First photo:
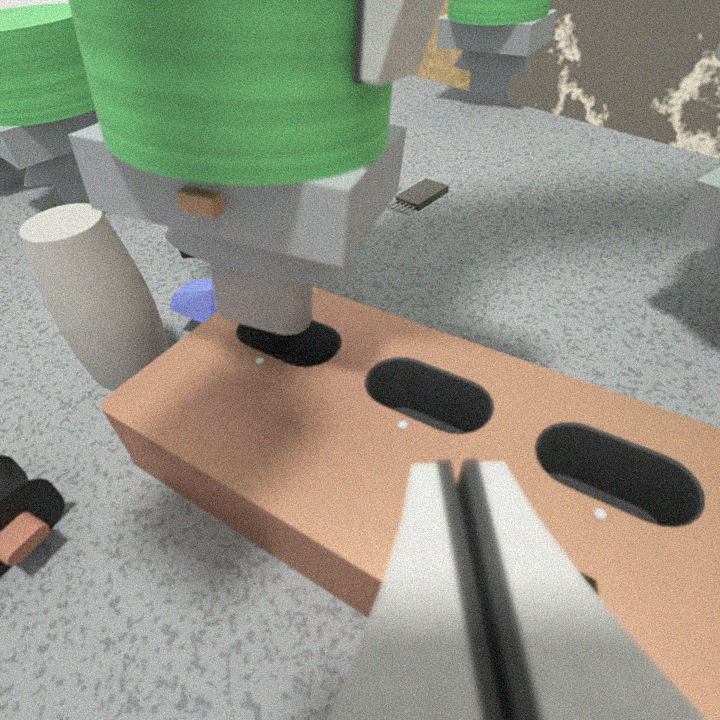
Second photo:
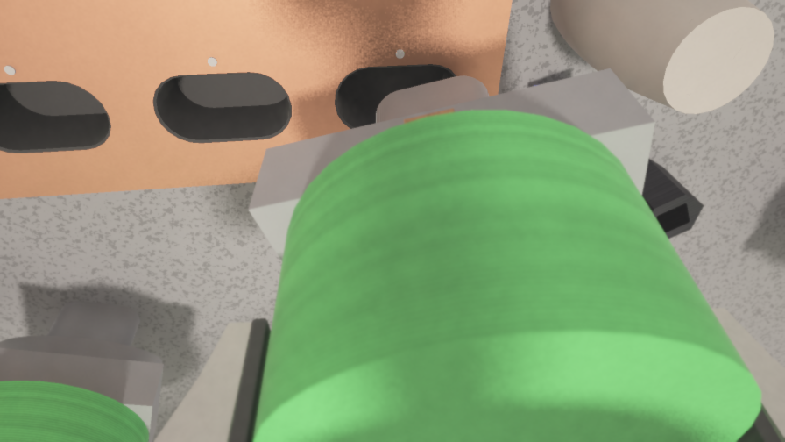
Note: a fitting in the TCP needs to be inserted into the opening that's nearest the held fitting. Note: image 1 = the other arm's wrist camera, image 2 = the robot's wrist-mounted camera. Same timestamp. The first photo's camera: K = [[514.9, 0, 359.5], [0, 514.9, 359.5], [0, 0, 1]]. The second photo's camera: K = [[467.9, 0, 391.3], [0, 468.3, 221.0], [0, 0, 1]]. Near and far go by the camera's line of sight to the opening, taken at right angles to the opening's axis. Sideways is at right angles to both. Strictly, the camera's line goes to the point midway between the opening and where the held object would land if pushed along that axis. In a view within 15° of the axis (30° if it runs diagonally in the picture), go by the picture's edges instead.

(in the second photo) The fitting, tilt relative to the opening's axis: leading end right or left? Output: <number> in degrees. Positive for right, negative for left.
6

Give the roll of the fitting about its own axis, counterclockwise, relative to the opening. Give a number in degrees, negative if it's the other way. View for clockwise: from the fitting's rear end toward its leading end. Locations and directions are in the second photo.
14

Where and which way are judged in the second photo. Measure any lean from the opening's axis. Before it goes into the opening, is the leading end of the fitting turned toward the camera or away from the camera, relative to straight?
toward

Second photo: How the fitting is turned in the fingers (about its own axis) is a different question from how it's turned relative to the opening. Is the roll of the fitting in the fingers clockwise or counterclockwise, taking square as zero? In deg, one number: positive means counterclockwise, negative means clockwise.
14

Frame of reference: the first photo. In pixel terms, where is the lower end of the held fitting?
(264, 314)

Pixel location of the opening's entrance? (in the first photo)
(287, 335)

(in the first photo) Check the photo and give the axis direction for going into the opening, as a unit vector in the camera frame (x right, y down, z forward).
[0.06, 0.72, 0.69]

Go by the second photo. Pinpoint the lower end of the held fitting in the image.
(431, 105)

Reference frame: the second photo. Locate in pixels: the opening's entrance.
(399, 100)

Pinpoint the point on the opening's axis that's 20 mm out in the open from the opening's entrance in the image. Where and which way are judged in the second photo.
(411, 139)

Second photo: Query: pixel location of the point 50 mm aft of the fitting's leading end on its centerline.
(460, 266)

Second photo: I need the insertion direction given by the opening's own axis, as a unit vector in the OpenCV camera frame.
[-0.12, -0.63, 0.77]

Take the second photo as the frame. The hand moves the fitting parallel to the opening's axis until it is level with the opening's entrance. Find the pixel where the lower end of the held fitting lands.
(427, 97)

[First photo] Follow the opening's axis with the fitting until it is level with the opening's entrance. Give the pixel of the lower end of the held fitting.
(267, 328)

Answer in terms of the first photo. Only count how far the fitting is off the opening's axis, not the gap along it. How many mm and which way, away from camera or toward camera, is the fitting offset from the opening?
5.1 mm away from the camera.

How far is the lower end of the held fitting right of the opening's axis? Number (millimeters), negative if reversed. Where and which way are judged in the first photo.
-5.1

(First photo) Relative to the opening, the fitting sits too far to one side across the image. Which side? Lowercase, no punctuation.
left
